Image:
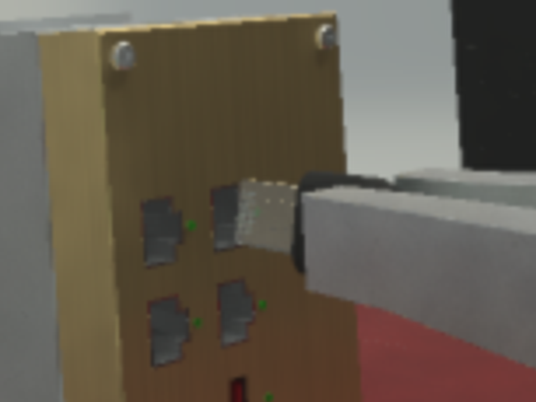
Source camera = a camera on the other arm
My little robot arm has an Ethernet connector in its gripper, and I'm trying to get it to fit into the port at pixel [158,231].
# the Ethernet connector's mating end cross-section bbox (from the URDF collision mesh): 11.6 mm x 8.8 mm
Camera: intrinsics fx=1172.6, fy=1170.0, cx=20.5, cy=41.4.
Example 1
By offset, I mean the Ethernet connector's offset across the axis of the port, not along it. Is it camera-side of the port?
No.

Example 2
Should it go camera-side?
Yes.

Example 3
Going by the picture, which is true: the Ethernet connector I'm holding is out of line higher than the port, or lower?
higher

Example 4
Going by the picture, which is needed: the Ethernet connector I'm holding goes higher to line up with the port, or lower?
lower

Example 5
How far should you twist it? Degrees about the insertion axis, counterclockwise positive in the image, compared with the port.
+11

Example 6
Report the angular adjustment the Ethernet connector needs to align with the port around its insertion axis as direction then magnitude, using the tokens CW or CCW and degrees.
CCW 11
